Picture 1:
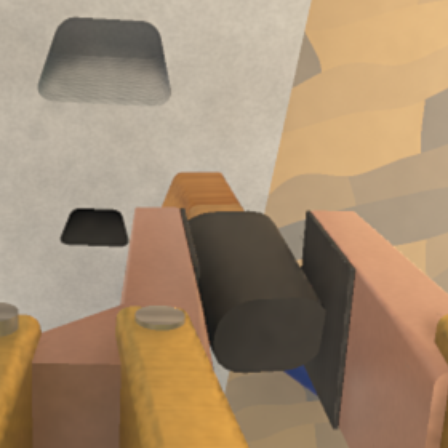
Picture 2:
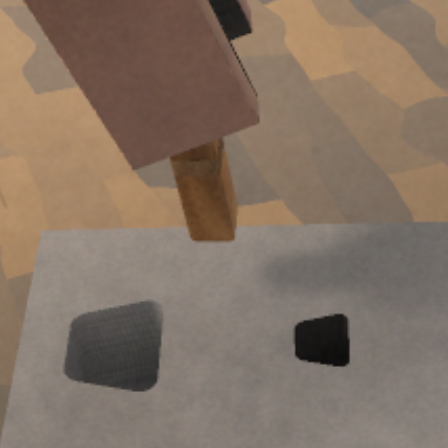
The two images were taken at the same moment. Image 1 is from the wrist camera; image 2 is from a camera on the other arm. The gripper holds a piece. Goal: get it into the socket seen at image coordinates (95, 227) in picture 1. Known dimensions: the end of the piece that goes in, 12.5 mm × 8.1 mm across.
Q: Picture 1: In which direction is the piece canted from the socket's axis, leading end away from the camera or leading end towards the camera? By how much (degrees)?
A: away, 7 degrees

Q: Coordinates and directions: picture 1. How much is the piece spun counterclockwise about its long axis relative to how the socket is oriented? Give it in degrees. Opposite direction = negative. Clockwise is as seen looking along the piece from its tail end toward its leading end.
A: 0

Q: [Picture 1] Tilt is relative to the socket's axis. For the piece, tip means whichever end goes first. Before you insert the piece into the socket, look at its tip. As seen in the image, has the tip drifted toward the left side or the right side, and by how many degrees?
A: The left side, 8 degrees

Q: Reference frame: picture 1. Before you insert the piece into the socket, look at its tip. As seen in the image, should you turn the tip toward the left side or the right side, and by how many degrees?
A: The right side, 8 degrees

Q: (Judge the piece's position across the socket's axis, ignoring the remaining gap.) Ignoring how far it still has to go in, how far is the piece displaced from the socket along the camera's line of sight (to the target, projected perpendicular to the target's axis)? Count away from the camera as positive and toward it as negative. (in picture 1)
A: -15.3 mm

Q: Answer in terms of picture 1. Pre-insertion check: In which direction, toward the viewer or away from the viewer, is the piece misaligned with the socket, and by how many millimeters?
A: Toward the viewer, 15.3 mm

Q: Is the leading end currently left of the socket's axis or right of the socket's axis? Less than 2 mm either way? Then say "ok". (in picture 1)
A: right

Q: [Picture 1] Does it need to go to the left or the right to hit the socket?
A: left
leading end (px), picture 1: x=196, y=191
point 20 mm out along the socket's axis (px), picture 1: x=95, y=295
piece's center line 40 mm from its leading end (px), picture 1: x=267, y=329
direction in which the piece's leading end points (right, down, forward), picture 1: [-0.17, -0.49, 0.85]
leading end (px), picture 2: x=214, y=226
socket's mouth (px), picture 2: x=321, y=340
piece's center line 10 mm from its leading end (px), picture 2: x=201, y=174
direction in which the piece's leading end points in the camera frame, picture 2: [0.13, 0.73, 0.67]
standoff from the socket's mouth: 12.1 mm
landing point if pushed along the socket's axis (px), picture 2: x=220, y=281
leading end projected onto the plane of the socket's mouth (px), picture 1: x=189, y=154

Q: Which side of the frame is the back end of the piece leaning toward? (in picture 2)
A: Left

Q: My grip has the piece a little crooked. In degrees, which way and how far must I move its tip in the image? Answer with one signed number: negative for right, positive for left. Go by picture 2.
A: 7°

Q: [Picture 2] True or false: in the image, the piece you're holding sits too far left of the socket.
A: True

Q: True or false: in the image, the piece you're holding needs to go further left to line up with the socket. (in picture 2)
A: False
